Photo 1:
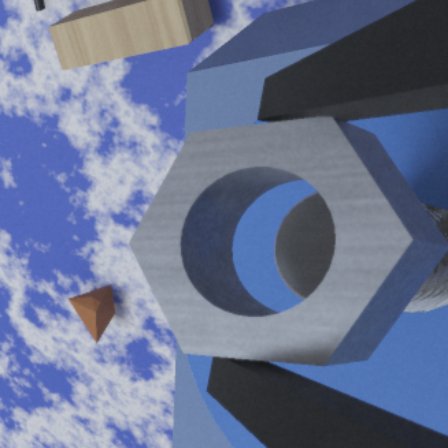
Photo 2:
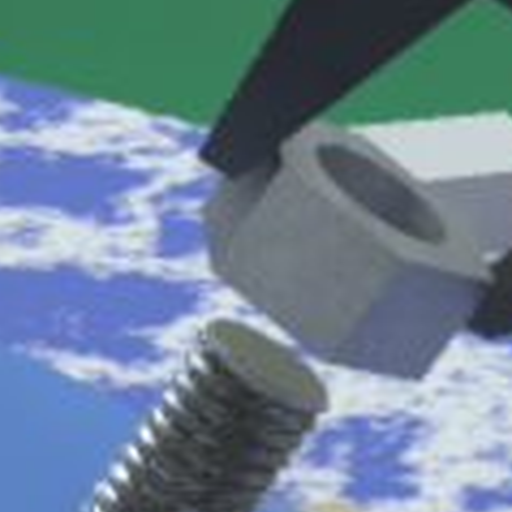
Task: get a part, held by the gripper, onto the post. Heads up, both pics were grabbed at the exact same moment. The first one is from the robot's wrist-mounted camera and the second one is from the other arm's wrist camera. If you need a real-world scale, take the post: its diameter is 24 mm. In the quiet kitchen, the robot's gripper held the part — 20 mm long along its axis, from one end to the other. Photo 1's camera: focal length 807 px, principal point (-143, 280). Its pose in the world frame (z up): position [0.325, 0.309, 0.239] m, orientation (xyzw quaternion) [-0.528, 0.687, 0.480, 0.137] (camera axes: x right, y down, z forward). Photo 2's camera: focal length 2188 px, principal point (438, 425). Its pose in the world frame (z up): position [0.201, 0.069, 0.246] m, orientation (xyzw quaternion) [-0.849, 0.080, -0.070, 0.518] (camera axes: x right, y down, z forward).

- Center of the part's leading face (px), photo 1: (301, 247)
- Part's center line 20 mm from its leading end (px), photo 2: (380, 195)
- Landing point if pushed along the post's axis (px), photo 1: (332, 251)
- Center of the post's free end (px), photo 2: (271, 360)
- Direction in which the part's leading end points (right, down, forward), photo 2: [-0.57, 0.75, 0.35]
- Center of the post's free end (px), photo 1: (333, 247)
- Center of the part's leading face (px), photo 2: (308, 295)
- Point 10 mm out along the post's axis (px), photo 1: (308, 243)
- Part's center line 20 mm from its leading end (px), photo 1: (253, 242)

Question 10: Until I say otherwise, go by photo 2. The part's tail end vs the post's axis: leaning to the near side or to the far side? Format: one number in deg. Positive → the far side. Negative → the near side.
-5

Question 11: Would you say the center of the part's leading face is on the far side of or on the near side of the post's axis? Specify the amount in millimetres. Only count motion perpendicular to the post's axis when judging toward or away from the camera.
Near side, 0.1 mm

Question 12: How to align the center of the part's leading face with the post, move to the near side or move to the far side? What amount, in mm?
Far side, 0.1 mm
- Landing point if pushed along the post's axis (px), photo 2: (266, 357)
